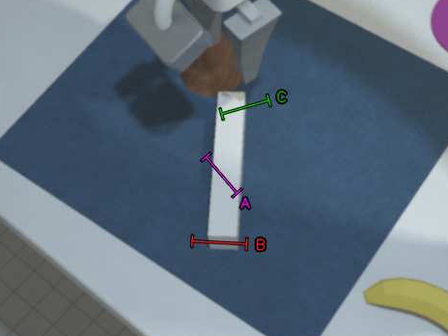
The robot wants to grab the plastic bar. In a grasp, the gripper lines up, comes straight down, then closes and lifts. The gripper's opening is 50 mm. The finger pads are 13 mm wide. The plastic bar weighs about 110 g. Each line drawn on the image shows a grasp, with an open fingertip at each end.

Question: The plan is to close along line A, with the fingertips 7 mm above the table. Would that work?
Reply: No
